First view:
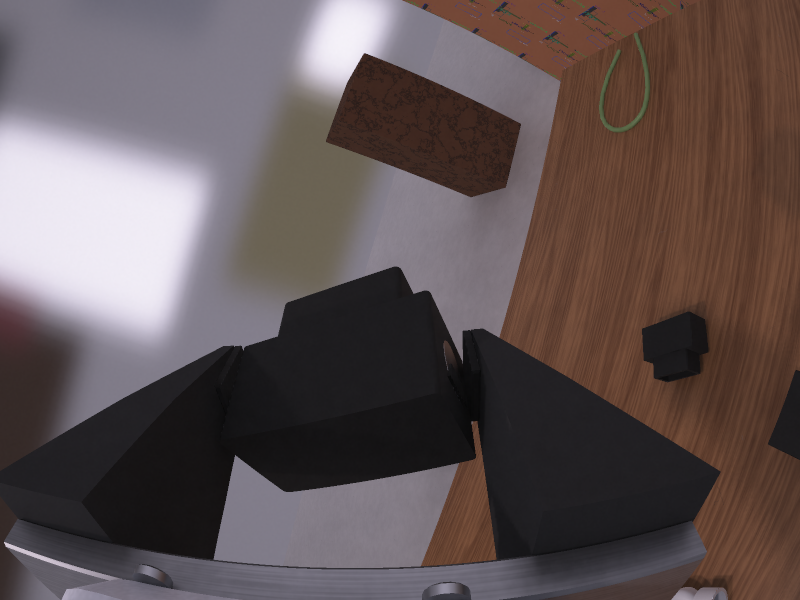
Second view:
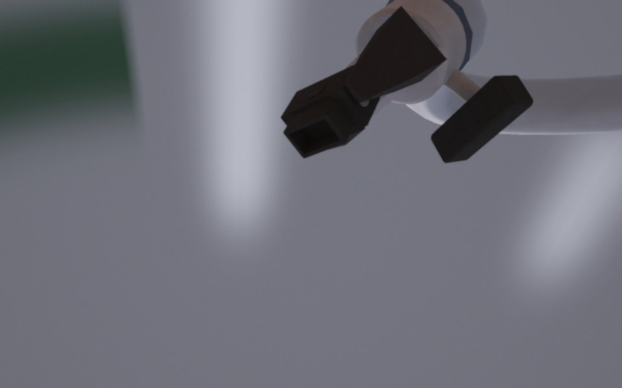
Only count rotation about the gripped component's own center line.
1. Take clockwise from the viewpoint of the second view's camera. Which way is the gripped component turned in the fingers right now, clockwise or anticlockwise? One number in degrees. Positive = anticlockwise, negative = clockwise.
-17

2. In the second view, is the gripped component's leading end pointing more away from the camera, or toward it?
Toward

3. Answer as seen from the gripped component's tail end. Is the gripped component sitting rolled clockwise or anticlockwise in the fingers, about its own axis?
Anticlockwise
